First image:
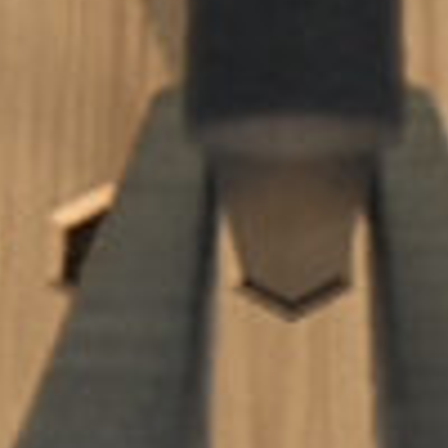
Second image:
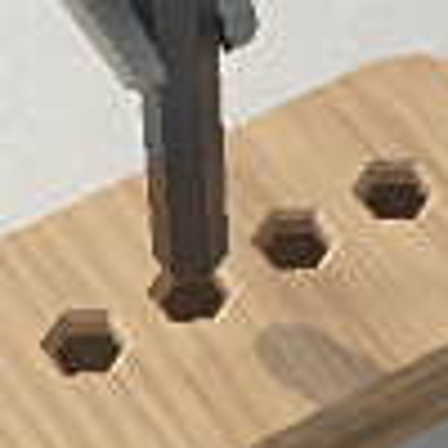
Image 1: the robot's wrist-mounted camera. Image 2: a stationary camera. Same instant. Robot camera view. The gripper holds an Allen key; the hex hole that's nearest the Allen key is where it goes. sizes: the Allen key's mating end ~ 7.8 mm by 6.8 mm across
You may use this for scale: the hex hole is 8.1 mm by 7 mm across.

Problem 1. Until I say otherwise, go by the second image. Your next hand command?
It's lined up and straight, so push it straight in.
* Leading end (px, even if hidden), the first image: (291, 245)
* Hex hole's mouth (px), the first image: (291, 254)
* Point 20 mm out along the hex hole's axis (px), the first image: (291, 218)
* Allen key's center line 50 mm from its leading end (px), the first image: (293, 108)
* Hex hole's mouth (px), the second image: (193, 290)
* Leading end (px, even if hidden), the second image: (191, 256)
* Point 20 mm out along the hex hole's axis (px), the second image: (185, 162)
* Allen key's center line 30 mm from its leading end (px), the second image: (178, 55)
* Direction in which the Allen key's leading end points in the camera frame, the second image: [0.00, 0.70, 0.72]
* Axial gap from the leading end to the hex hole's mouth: 5.4 mm
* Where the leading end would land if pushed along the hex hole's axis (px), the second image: (193, 290)
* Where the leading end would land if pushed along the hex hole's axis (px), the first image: (291, 253)
